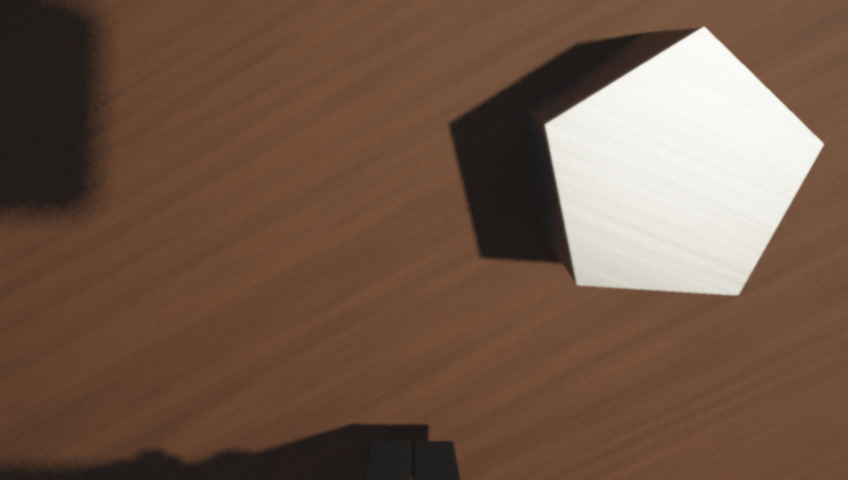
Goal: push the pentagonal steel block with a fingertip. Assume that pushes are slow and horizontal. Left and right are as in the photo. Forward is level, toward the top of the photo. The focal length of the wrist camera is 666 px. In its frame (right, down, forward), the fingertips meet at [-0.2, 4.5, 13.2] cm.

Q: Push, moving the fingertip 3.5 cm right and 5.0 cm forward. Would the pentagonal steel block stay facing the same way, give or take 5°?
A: Yes
